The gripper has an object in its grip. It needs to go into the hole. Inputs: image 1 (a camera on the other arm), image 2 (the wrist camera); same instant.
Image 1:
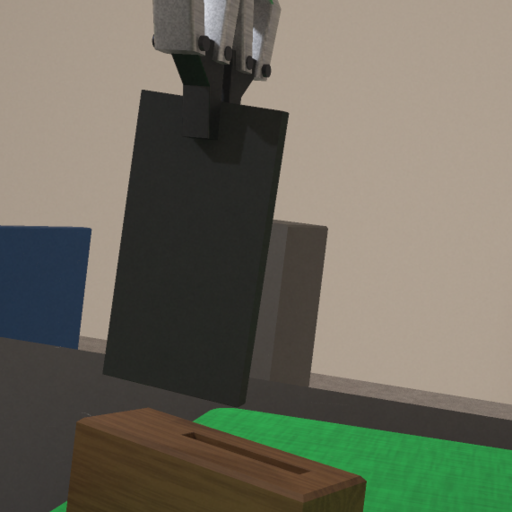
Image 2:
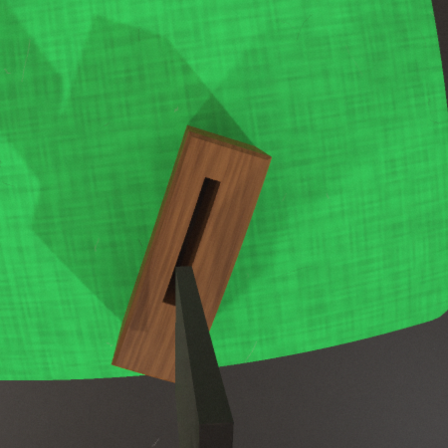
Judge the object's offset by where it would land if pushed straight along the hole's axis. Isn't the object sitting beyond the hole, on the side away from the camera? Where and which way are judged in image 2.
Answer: Yes

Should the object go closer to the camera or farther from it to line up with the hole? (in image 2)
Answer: Closer

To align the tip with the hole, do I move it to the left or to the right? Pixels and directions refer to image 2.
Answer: Right

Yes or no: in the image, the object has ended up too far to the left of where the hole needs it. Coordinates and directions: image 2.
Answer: Yes

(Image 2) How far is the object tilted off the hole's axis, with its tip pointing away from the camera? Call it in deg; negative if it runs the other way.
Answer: 3

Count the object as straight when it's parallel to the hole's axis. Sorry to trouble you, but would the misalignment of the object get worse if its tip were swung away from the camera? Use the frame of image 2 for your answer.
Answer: Yes

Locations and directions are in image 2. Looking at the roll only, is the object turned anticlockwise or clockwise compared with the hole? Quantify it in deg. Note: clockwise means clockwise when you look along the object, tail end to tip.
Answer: Anticlockwise, 18°

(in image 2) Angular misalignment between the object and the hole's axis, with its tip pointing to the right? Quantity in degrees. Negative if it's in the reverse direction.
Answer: -3

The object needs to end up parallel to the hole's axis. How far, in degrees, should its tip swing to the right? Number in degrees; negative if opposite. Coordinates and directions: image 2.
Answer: 3
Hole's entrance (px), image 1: (243, 451)
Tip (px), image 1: (172, 389)
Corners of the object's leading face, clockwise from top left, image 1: (102, 374), (111, 371), (245, 404), (237, 408)
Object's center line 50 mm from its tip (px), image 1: (194, 239)
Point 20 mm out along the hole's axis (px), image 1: (251, 389)
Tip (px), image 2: (183, 333)
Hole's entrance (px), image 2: (191, 244)
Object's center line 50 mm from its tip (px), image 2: (193, 407)
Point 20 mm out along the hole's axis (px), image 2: (192, 261)
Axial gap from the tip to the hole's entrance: 15 mm
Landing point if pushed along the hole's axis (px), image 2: (183, 315)
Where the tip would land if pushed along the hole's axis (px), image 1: (167, 433)

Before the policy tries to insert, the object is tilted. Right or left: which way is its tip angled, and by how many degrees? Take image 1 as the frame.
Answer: Left, 2 degrees

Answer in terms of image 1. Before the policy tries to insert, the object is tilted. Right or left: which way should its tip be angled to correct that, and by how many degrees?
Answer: Right, 2 degrees

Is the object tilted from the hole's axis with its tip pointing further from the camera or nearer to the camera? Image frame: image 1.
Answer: Further
